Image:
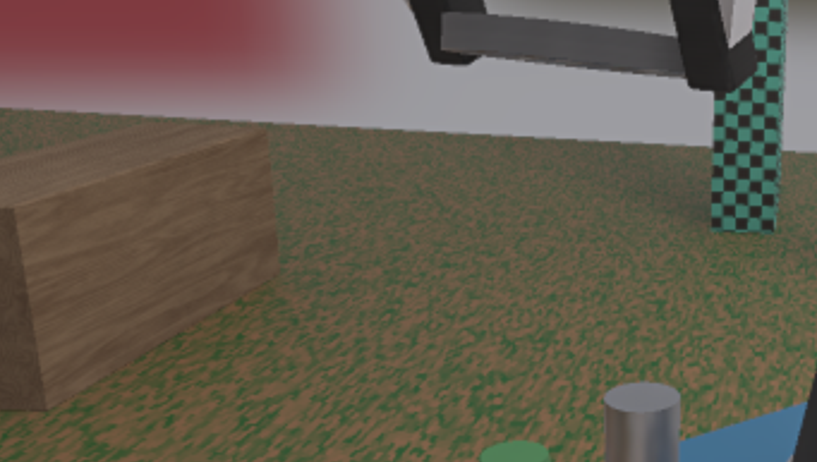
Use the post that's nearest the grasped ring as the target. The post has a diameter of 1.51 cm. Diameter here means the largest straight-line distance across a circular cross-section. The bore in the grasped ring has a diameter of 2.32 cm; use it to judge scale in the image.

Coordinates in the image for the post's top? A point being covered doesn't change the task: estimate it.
(642, 396)

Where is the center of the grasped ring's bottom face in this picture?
(584, 66)

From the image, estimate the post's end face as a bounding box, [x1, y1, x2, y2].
[604, 382, 680, 412]

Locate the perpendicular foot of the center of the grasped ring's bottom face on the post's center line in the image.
(643, 66)

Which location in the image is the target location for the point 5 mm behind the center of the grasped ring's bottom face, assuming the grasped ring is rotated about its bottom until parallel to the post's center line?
(584, 37)

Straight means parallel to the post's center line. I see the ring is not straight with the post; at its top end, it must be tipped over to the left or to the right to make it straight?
It must be tipped to the left.

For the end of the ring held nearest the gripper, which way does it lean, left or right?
right

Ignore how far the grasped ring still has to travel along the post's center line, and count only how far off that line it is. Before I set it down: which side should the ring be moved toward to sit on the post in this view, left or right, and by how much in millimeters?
Right, 10.5 millimeters

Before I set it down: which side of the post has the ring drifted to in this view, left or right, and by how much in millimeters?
Left, 10.5 millimeters

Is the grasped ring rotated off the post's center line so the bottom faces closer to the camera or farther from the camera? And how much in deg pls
8 degrees closer
